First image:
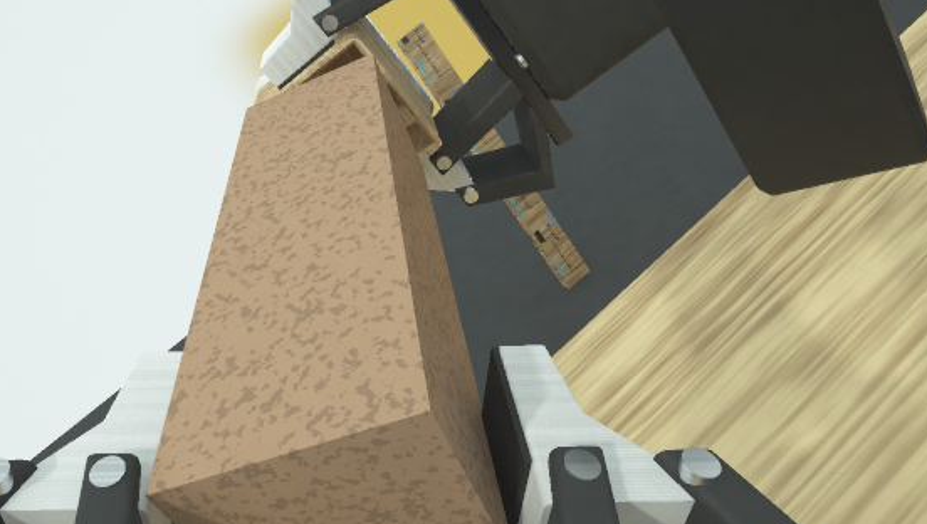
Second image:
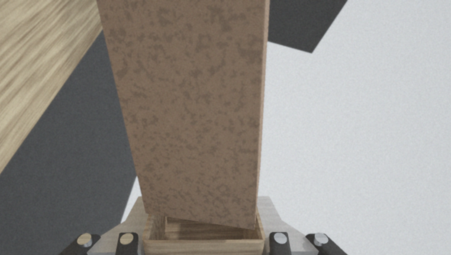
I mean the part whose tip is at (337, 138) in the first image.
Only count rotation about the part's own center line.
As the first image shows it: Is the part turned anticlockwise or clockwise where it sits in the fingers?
Anticlockwise

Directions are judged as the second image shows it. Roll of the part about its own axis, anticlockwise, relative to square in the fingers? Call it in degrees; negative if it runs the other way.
23
